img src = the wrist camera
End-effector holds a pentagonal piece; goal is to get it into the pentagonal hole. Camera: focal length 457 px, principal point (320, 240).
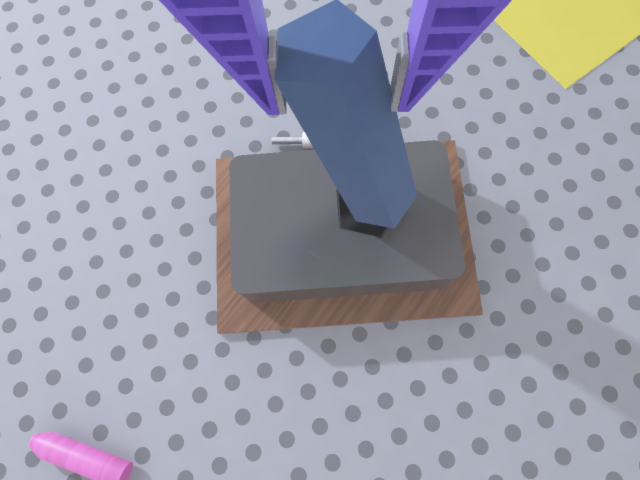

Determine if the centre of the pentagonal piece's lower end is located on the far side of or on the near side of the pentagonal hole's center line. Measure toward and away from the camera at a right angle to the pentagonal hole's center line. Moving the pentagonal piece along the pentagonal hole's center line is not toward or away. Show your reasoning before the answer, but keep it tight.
Tip at (382, 199), pentagonal hole at (366, 206)
Gap along the axis ≈ 7.2 mm
Pushed straight in, it lands at (381, 205)
Its miss has a component of 4.6 px to the far side
Scale that way ≈ 2.03 px/mm
Offset = 4.6 / 2.03 = 2.3 mm
Answer: Far side
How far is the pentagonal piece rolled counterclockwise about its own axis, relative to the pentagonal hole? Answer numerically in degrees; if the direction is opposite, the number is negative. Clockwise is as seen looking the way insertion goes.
-4
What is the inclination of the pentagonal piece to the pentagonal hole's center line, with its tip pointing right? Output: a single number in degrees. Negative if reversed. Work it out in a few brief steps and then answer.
Tip at (382, 199)
50 mm back along its center line: (357, 138)
If it were straight, that would be at (396, 148)
The difference has a component of 40.3 px left
At about 2.89 px/mm, that's 40.3 / 2.89 = 13.9 mm
Its tail end leans asin(13.9 / 50) = 16° that way, so its tip points right
Answer: 16
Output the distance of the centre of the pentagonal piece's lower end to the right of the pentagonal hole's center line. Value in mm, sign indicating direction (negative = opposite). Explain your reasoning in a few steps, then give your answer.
Tip at (382, 199), pentagonal hole at (366, 206)
Gap along the axis ≈ 7.2 mm
Pushed straight in, it lands at (381, 205)
Its miss has a component of 13.6 px right
Scale that way ≈ 2.17 px/mm
Offset = 13.6 / 2.17 = 6.3 mm
Answer: 6.3
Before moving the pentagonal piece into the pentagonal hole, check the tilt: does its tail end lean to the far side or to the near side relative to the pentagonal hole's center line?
Far side
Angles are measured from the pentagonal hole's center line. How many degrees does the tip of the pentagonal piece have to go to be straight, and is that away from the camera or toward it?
2°, away from the camera
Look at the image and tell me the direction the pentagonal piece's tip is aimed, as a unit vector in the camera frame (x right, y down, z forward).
[0.30, 0.36, 0.89]
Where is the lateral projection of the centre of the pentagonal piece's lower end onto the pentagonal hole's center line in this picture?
(367, 201)
